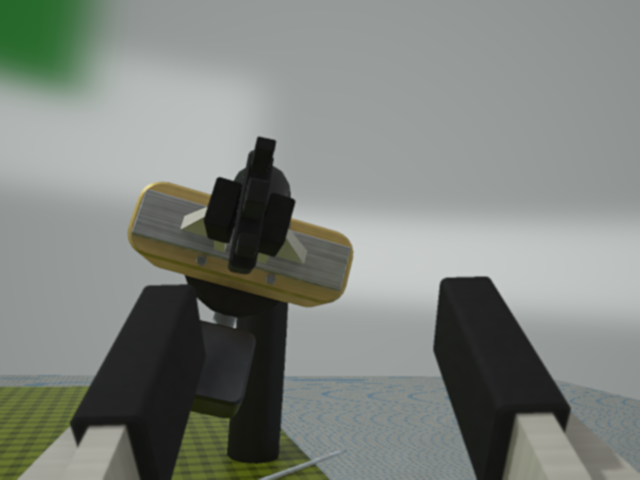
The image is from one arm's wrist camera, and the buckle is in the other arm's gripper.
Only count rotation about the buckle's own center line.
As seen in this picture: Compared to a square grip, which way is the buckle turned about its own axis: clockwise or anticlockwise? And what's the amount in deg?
6° anticlockwise
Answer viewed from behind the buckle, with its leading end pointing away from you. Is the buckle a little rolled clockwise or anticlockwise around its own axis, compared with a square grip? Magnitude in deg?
6° clockwise
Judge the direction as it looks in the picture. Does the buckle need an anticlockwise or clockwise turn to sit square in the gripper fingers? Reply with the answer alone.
Clockwise
